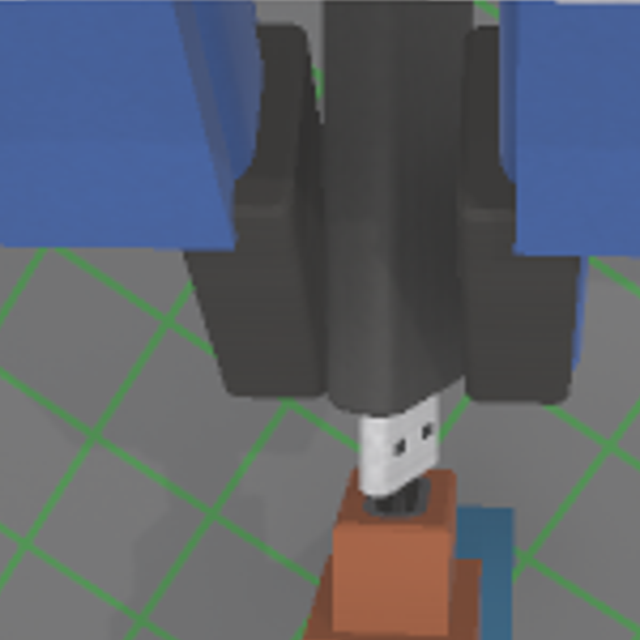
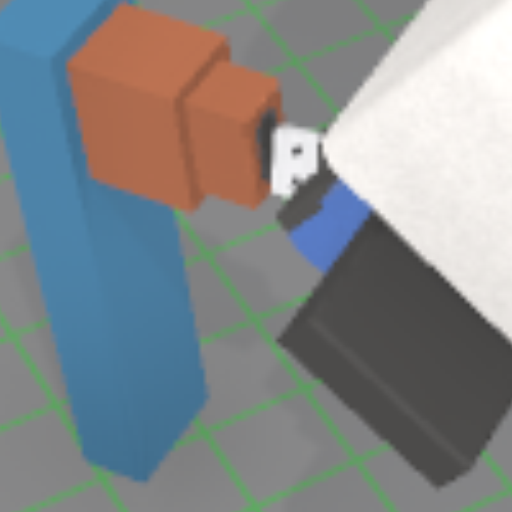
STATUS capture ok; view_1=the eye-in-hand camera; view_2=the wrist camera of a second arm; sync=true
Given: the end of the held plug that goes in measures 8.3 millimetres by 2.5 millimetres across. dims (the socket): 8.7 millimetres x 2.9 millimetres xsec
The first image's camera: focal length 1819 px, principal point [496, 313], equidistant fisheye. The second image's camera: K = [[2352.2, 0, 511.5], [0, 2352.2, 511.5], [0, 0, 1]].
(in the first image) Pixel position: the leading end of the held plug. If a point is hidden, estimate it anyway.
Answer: [400, 477]

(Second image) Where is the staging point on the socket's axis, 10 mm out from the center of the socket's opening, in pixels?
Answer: [344, 171]

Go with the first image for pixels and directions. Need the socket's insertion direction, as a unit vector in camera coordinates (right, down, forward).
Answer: [-0.03, 0.98, 0.22]

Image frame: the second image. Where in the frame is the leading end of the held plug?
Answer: [276, 158]

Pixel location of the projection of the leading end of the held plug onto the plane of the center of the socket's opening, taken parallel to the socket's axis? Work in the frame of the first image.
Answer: [399, 488]

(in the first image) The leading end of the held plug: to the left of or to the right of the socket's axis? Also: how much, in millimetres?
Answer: 0.1 mm right

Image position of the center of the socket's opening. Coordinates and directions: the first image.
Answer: [397, 495]

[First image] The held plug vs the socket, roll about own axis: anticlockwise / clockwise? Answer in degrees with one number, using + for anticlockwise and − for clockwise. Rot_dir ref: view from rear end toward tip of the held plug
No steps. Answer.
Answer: -29

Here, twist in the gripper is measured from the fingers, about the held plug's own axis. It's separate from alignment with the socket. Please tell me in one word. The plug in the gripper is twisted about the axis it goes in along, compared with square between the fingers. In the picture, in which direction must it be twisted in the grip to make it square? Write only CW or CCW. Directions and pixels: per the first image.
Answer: CCW

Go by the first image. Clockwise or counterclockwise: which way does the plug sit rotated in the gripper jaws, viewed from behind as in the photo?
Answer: Clockwise

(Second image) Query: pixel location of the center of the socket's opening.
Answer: [269, 146]

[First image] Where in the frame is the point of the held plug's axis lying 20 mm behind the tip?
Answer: [398, 213]

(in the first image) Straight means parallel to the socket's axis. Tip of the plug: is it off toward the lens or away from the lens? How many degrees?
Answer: Away from the lens, 6°

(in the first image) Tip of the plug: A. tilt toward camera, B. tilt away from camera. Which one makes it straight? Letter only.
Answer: A

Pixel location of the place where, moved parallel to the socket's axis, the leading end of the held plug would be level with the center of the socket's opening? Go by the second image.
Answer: [270, 156]

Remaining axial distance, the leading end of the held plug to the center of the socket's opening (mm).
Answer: 0.9 mm
